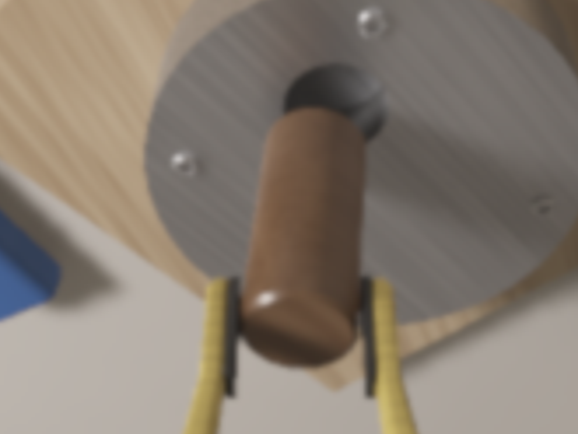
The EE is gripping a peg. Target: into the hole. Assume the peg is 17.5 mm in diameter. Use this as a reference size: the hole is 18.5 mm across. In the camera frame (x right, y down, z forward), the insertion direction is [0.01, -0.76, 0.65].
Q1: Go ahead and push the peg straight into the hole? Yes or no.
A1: No. Tilt the peg's rear end 2 degrees right, pivoting on its tip. Shift the peg 3 mm right and 4 mm to the near side. Then guide it straight in.
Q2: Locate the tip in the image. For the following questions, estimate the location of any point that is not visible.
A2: (316, 147)
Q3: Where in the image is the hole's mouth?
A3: (335, 109)
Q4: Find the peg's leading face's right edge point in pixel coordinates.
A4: (362, 149)
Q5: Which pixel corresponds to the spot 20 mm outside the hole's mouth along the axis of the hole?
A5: (335, 185)
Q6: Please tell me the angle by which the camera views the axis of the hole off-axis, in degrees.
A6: 36 degrees
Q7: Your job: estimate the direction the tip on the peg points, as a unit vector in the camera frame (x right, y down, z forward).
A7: [0.05, -0.76, 0.65]
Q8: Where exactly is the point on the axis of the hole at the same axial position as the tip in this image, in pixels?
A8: (335, 128)
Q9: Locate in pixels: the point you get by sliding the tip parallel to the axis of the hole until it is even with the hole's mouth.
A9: (316, 128)
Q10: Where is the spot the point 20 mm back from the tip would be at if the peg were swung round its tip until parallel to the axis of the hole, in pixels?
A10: (314, 227)
